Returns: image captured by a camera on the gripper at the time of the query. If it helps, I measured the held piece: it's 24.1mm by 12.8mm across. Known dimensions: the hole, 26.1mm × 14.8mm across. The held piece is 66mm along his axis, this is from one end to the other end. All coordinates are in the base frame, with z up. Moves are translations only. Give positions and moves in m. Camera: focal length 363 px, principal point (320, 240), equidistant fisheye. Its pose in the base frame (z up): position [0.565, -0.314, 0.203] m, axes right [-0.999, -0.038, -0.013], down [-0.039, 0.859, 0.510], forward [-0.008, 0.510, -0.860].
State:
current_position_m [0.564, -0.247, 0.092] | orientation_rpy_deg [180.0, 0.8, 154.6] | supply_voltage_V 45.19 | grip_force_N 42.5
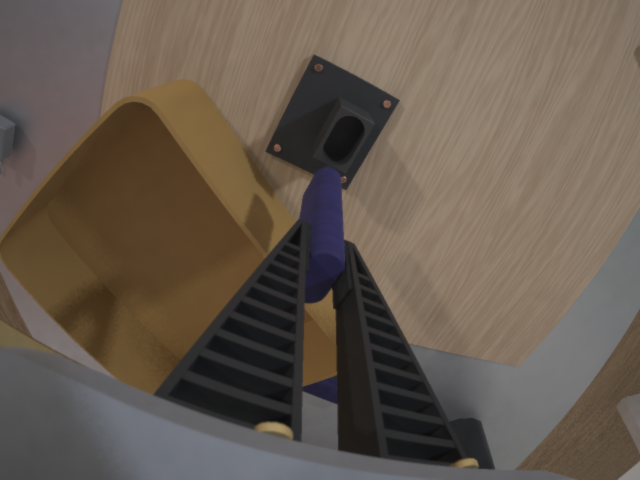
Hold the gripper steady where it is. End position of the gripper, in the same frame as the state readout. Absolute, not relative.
[0.564, -0.247, 0.092]
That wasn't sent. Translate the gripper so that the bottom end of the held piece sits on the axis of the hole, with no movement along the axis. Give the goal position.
[0.554, -0.268, 0.092]
